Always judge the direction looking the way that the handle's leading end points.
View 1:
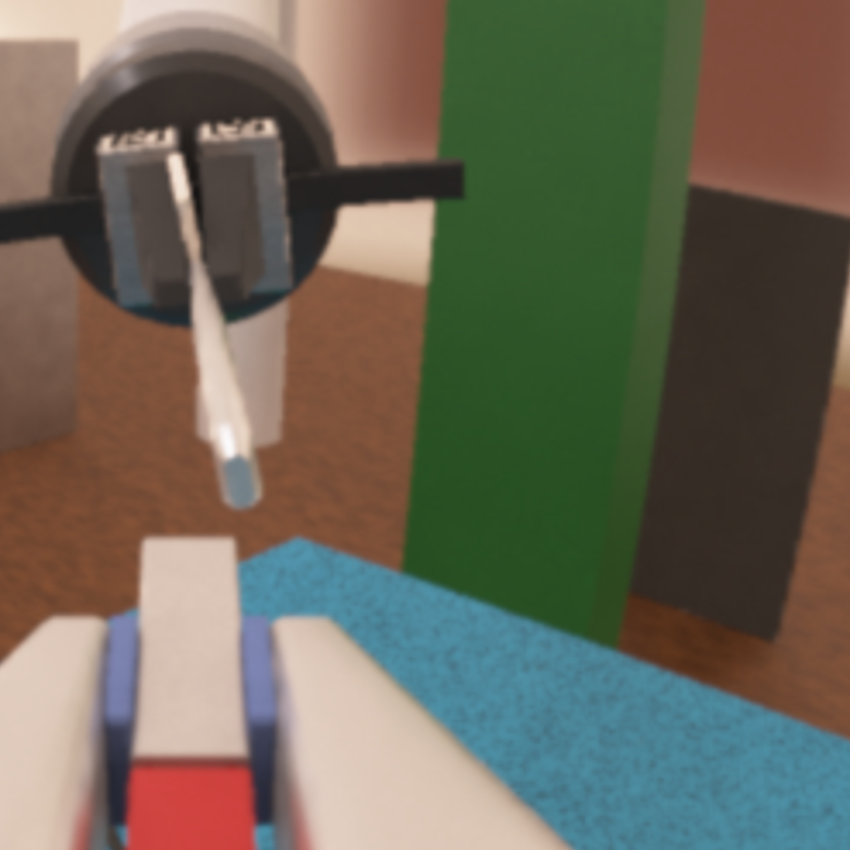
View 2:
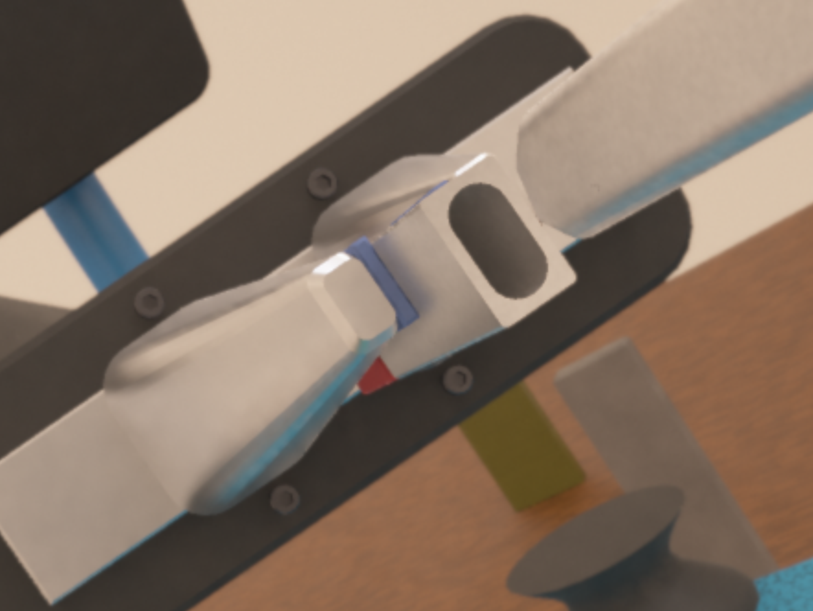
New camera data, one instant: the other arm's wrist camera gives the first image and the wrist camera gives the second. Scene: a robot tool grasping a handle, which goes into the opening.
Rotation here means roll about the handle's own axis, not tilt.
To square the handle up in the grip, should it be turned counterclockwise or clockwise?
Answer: Counterclockwise
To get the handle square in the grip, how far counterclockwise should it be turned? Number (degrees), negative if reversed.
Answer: 5
